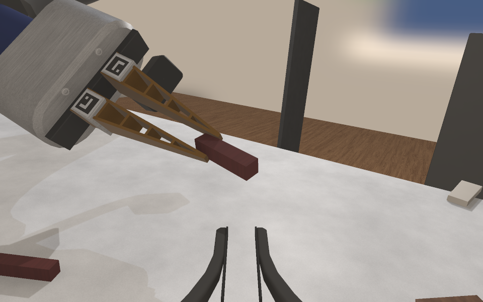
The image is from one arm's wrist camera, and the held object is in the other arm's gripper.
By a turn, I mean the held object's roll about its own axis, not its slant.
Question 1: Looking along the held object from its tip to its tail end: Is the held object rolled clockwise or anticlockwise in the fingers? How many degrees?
32 deg clockwise
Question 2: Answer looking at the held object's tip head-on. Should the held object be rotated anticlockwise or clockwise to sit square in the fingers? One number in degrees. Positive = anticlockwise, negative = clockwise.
32
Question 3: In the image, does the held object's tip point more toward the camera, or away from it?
toward
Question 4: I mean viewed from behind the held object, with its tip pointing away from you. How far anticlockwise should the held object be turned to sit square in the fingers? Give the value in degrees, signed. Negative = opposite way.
-32
